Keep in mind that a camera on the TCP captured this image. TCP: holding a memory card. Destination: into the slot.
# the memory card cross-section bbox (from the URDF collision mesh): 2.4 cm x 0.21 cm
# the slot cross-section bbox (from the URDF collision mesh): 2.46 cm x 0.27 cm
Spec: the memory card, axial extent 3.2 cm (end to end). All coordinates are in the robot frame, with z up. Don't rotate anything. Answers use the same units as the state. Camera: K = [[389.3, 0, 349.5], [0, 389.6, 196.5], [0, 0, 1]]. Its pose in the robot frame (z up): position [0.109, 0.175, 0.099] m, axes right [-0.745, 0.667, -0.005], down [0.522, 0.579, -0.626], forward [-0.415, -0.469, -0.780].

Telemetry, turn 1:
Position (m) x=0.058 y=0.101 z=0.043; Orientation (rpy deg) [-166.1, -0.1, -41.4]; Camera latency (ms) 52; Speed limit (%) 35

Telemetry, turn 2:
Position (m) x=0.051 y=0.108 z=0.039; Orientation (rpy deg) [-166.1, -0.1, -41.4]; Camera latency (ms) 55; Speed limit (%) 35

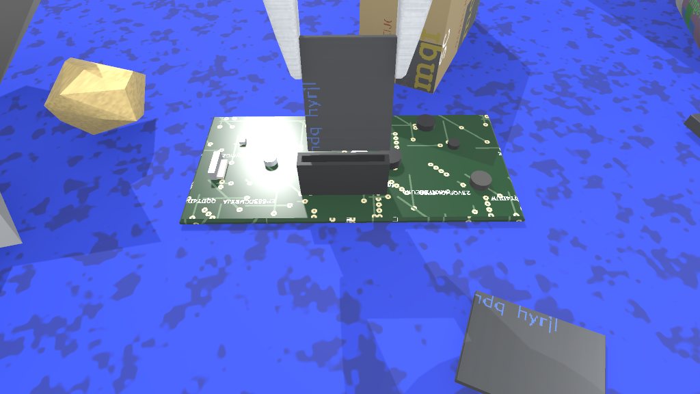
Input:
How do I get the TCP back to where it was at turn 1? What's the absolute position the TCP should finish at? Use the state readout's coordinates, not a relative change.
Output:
x=0.058 y=0.101 z=0.043

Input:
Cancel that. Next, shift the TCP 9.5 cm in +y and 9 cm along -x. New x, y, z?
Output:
x=-0.039 y=0.203 z=0.039

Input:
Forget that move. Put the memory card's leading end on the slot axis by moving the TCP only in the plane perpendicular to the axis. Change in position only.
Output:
x=0.003 y=0.000 z=0.000
